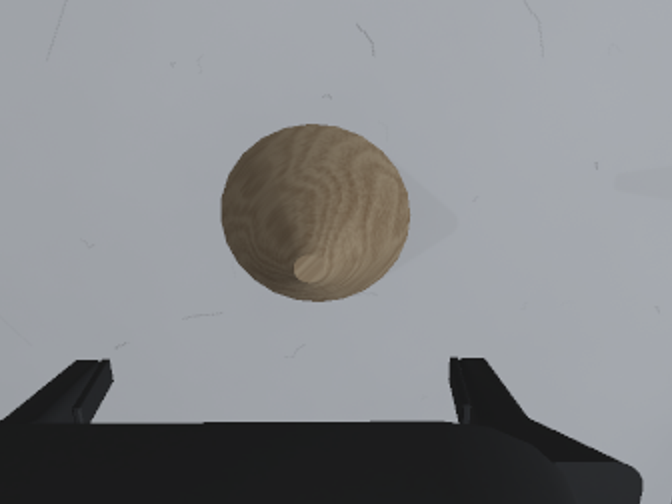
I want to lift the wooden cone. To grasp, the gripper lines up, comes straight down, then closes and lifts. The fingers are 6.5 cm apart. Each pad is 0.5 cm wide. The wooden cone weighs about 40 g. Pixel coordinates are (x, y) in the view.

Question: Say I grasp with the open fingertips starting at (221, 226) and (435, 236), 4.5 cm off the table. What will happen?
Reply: The fingers miss it, and close on air.
